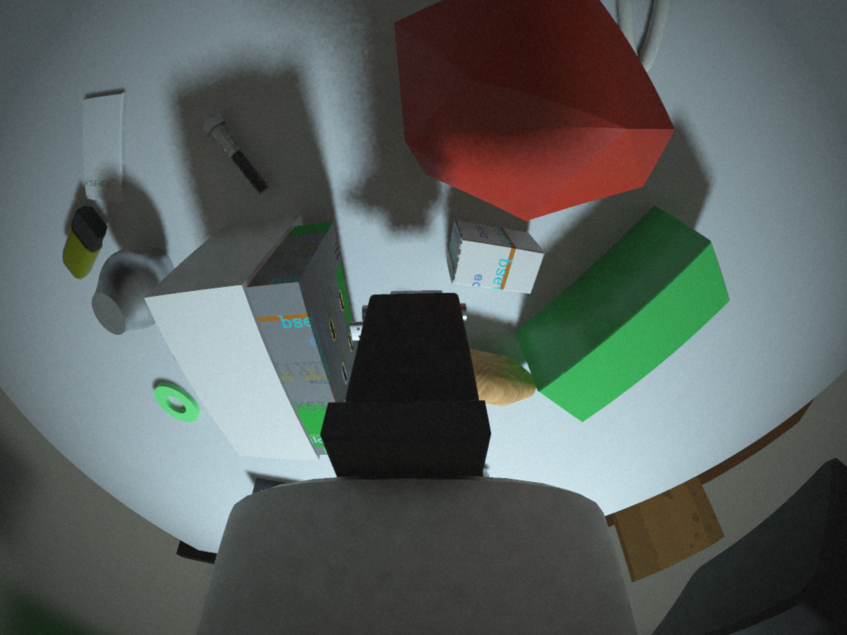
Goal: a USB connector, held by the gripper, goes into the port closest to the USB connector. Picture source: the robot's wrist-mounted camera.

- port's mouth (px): [332, 329]
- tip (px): [351, 331]
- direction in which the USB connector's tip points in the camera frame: [-1.00, 0.05, 0.01]
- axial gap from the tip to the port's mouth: 6 mm
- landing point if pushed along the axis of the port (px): [335, 332]
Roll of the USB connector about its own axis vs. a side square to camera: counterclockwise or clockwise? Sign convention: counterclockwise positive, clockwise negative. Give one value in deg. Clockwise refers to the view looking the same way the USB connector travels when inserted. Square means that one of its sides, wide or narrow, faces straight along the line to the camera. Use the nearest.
35
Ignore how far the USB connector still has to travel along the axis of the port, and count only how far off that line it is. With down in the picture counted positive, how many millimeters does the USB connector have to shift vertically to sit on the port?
-1 mm
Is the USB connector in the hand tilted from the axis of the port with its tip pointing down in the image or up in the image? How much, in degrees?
up, 1°
